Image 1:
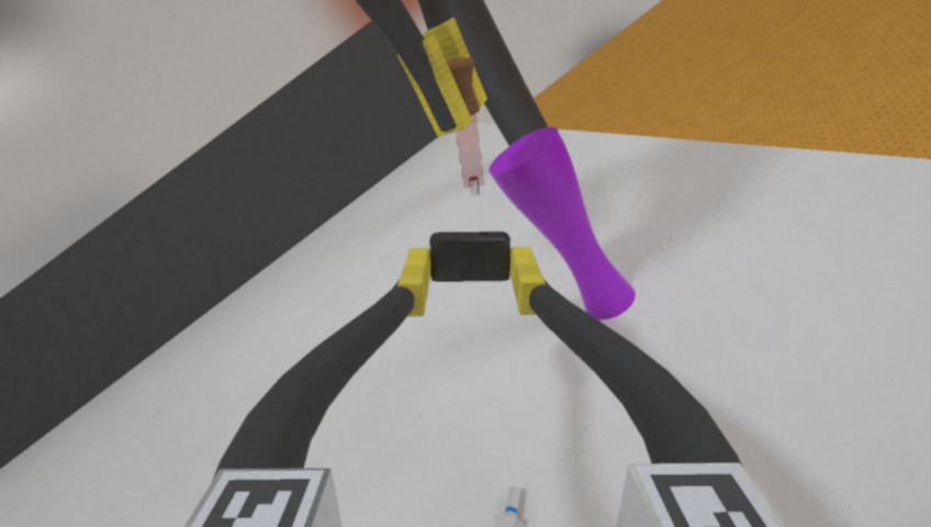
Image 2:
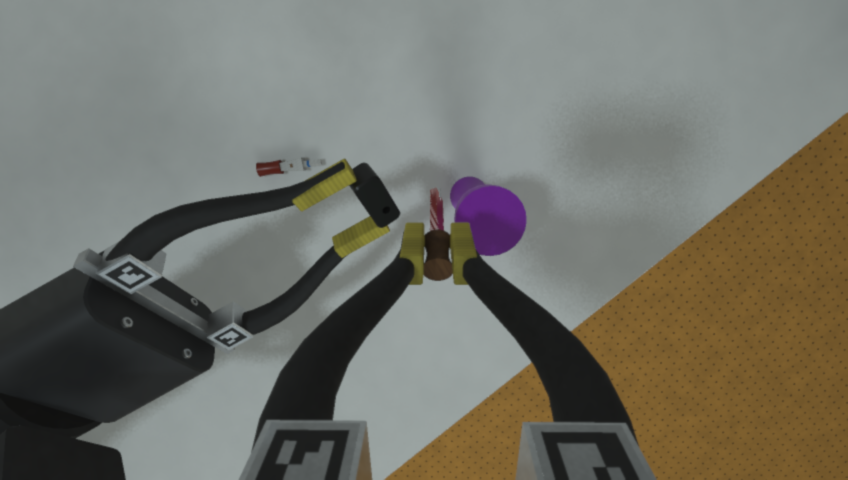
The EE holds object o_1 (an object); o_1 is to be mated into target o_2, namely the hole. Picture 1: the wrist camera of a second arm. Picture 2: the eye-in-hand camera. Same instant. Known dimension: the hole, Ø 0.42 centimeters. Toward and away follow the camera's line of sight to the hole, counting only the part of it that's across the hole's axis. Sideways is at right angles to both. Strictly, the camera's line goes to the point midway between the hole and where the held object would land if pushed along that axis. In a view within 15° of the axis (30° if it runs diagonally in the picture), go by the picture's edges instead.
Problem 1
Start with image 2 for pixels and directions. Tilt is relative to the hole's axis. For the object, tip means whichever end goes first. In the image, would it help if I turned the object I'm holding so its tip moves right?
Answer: No

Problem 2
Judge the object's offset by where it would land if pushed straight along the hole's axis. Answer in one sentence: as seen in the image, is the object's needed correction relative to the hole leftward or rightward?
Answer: Its needed correction is leftward.

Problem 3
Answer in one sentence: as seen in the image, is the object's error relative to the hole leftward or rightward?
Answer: Its error is rightward.
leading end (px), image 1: (475, 194)
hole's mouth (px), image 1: (484, 233)
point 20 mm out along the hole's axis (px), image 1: (484, 179)
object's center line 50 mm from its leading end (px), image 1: (458, 71)
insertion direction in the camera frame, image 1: [0.01, 0.96, 0.27]
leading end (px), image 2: (436, 189)
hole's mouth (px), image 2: (386, 210)
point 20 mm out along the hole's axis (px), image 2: (402, 231)
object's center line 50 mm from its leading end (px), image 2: (437, 265)
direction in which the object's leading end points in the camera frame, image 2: [0.02, -0.66, 0.75]
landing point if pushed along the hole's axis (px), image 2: (425, 178)
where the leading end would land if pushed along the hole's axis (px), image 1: (475, 222)
